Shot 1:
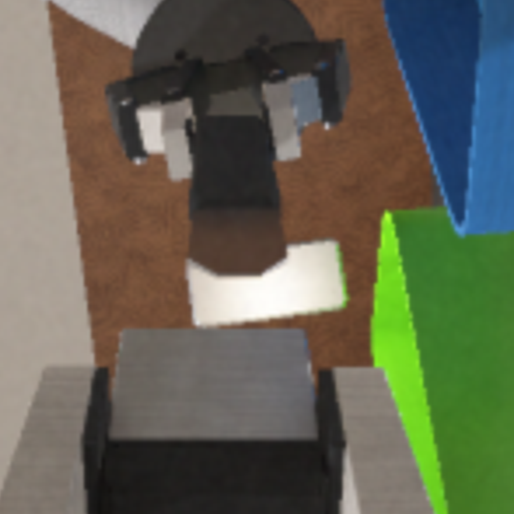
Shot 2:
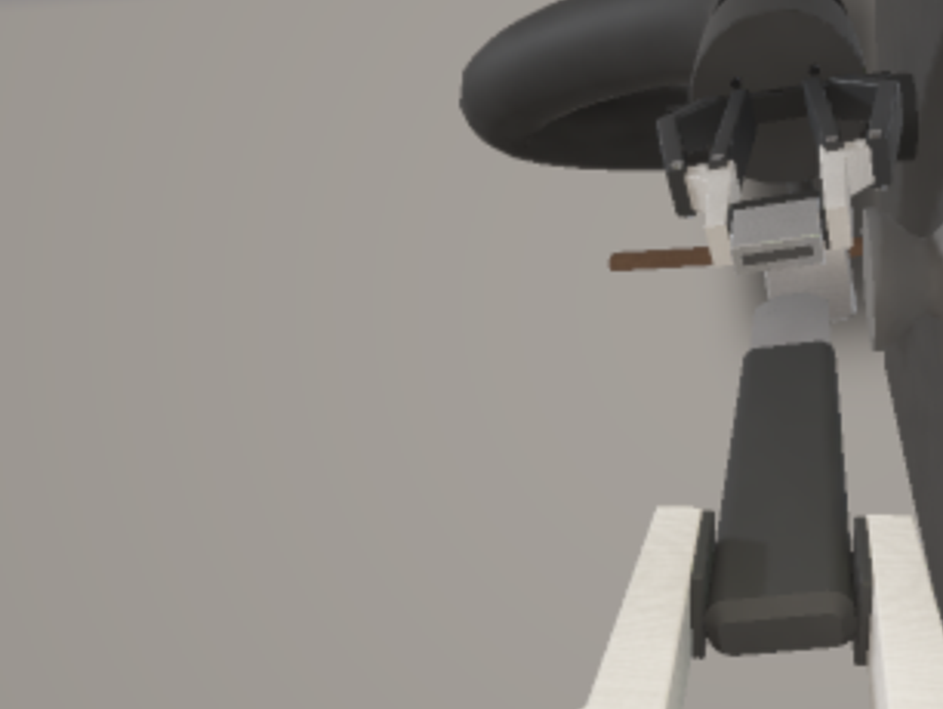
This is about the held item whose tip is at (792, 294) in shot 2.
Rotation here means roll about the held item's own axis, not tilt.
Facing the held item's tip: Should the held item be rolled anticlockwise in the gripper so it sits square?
Yes
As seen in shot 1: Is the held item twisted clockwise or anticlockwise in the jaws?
Clockwise
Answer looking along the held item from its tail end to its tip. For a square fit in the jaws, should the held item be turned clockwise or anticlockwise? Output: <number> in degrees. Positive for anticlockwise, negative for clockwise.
-9.5
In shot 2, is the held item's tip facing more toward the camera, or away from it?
Away
